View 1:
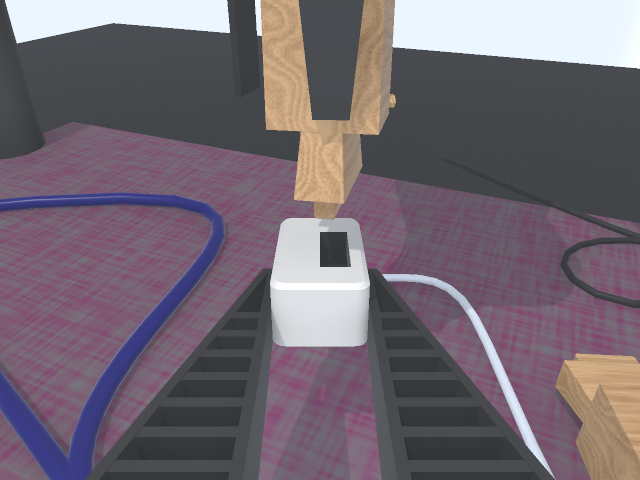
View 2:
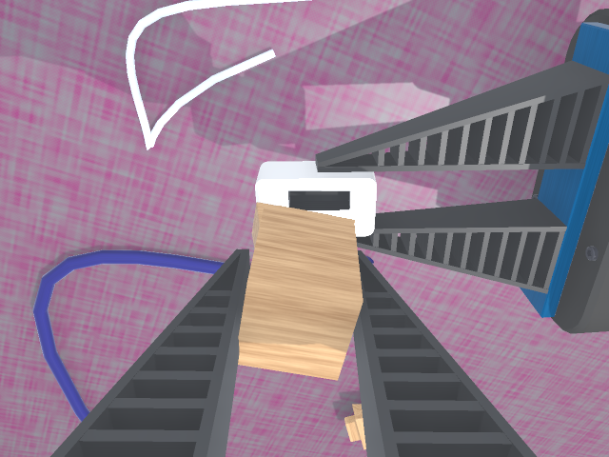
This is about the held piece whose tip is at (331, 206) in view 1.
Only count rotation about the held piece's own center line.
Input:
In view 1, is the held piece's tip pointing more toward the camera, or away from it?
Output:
away

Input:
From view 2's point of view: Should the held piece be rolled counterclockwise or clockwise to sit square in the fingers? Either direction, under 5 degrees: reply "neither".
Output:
counterclockwise

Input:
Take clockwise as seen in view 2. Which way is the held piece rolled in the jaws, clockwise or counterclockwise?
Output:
clockwise

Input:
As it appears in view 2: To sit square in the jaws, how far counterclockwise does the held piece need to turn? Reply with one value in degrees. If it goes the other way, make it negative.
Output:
10

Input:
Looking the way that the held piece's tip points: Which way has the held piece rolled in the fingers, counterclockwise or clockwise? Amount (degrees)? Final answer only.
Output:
clockwise, 10 degrees
